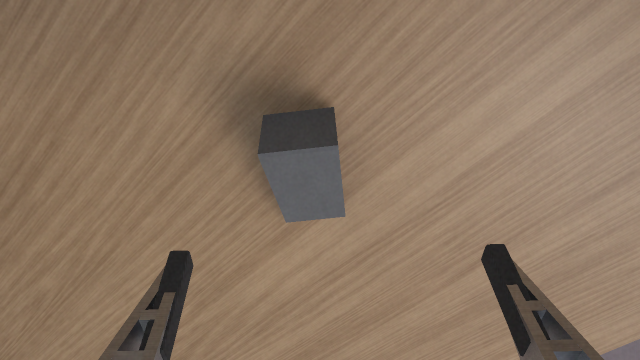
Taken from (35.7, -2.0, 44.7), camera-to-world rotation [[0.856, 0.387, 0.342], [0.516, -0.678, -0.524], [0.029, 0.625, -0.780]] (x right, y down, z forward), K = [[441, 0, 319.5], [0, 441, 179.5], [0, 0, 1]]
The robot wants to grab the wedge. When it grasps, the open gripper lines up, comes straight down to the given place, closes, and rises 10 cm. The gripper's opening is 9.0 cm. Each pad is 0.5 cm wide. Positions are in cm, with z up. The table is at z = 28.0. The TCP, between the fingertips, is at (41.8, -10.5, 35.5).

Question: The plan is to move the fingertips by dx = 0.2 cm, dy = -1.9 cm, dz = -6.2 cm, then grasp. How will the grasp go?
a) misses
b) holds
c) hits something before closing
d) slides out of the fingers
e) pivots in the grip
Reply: b
